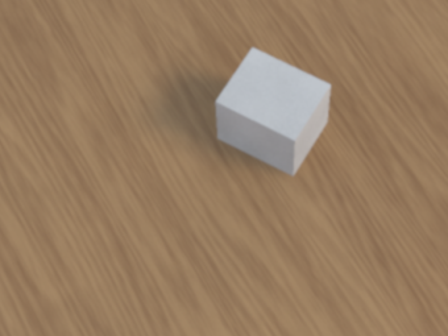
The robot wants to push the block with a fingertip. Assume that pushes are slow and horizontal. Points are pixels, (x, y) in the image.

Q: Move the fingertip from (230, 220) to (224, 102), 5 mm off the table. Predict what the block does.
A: It slides, and turns clockwise by about 25° (seen from above).
